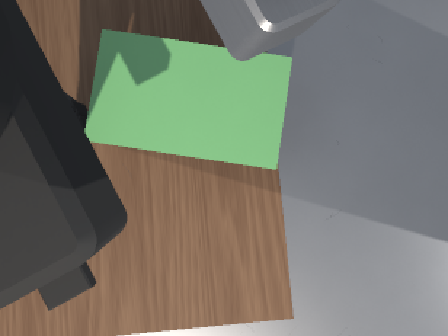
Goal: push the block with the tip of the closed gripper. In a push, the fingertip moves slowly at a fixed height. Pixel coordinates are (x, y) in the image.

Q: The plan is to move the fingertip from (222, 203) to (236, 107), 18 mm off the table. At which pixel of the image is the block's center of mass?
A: (192, 105)

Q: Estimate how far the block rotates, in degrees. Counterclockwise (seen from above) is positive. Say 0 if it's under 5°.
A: 41
